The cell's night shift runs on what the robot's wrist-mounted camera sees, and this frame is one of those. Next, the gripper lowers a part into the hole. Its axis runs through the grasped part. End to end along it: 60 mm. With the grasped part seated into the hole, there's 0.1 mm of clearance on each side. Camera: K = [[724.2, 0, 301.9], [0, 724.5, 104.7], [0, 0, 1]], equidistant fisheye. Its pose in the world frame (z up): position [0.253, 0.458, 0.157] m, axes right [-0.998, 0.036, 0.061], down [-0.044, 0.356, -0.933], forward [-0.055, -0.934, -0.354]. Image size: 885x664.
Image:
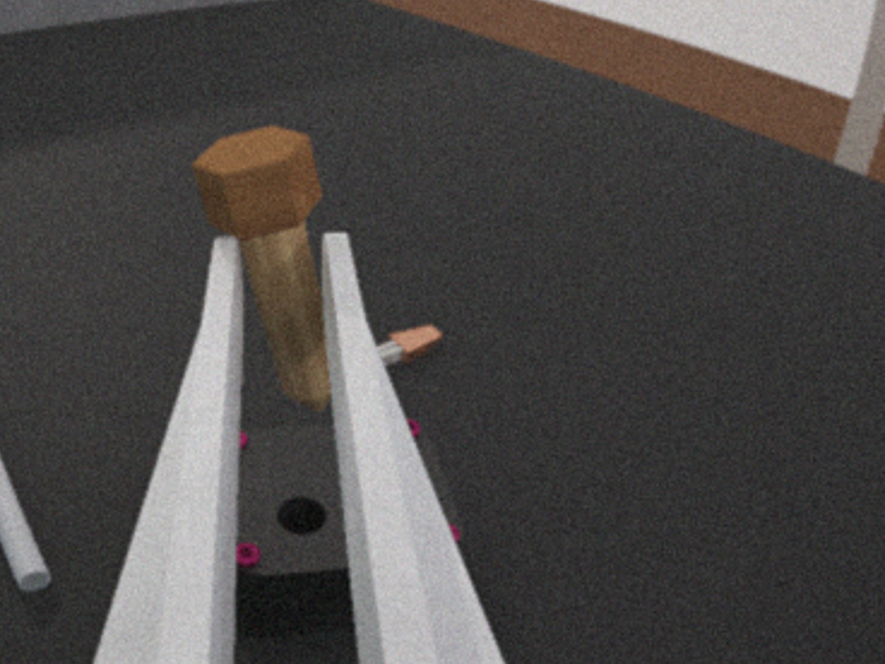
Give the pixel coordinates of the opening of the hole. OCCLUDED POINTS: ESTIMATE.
(301, 515)
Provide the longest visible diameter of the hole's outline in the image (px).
50 px
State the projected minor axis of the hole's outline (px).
38 px
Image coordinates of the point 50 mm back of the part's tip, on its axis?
(262, 200)
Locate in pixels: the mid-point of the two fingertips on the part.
(281, 263)
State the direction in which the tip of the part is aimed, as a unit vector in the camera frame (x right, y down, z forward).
[0.21, 0.93, 0.31]
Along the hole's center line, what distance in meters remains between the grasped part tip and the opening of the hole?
0.044 m
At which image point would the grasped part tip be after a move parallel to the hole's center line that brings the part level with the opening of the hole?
(305, 525)
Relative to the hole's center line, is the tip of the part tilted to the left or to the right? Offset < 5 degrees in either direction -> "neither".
Right
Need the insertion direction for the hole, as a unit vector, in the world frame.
[0.00, 0.00, -1.00]
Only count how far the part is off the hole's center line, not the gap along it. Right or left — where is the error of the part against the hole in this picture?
Right
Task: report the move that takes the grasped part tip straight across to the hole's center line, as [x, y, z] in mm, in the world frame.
[0.8, -3.3, 0.0]
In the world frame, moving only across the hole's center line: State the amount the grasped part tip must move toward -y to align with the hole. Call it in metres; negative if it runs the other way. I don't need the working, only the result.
0.003
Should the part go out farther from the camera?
Yes
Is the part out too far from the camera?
No
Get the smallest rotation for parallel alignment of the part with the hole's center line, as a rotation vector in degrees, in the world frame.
[-3, -15, 0]
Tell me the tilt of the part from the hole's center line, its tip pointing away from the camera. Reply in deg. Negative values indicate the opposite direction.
-1
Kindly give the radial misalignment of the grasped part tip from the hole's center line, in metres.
0.003 m
